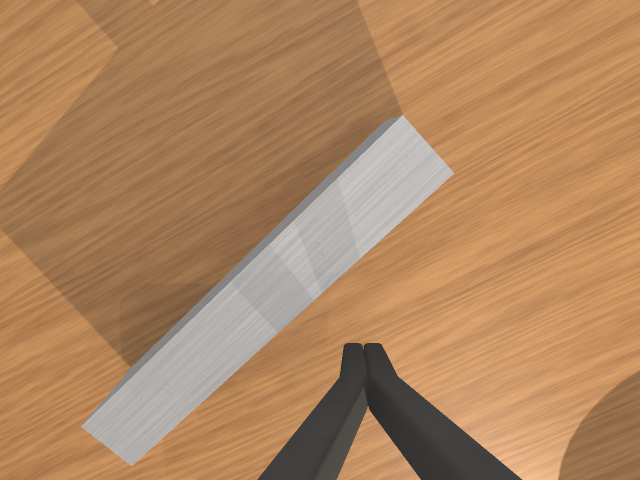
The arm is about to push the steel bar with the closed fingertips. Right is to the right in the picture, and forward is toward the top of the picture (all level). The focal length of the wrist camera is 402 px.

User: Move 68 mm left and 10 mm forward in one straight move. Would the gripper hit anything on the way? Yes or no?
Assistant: Yes
